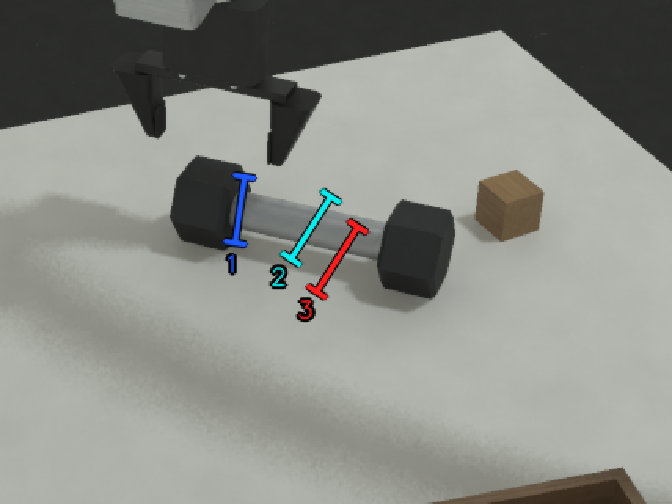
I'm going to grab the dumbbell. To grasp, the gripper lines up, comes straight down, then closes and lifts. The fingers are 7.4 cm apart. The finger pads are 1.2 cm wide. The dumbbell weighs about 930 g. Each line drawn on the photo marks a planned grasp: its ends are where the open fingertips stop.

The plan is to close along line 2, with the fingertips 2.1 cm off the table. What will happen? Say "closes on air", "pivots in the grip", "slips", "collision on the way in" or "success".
success
